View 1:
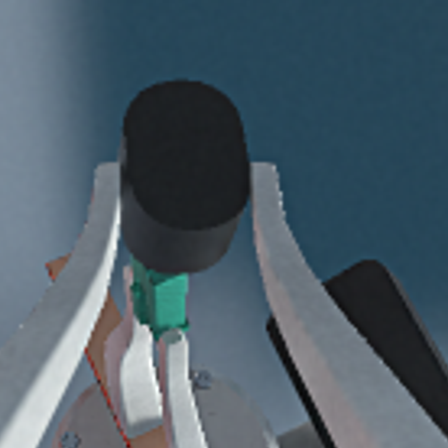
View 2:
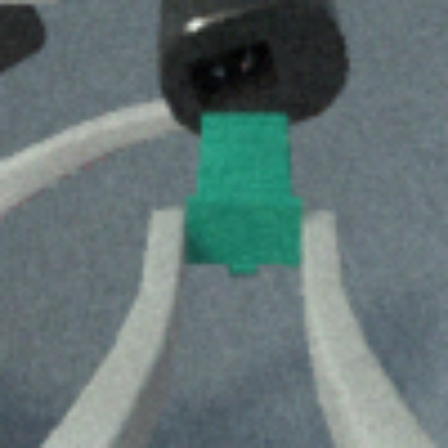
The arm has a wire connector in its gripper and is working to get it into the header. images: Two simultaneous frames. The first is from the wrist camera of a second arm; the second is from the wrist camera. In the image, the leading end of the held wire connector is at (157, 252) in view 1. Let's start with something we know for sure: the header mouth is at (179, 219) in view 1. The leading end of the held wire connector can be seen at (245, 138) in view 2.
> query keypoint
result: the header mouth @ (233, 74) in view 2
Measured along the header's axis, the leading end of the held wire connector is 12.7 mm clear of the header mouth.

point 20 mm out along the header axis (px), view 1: (163, 271)
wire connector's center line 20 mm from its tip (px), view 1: (159, 299)
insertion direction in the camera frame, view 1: [0.12, -0.43, -0.90]
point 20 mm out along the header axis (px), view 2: (240, 157)
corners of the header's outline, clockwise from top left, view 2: (184, 63), (266, 39), (281, 86), (200, 109)
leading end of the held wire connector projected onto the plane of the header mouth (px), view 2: (240, 87)
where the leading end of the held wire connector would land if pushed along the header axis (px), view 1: (166, 218)
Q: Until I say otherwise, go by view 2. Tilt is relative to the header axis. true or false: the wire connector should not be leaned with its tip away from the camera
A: true
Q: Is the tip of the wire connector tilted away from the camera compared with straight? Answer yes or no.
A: yes
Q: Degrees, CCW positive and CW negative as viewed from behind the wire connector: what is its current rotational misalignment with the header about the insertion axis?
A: -17.3°
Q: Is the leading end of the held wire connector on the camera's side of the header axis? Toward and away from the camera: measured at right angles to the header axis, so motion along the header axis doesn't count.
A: no
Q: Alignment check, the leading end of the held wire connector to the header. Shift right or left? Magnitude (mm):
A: left, 0.7 mm
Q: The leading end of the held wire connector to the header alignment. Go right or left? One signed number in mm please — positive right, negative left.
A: -0.7
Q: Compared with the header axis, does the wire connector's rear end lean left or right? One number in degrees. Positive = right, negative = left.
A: -2.3
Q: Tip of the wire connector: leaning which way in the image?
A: Right
